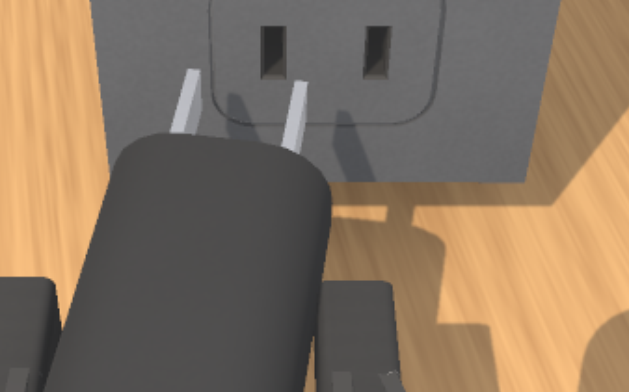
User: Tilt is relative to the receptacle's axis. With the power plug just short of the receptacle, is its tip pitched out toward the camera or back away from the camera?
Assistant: Out toward the camera

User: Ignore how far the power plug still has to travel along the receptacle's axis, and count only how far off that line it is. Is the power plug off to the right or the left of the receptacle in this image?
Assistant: The left

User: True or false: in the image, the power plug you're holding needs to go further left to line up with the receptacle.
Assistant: False

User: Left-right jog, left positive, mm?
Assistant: -9.5 mm

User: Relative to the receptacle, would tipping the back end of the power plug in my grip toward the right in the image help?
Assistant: Yes
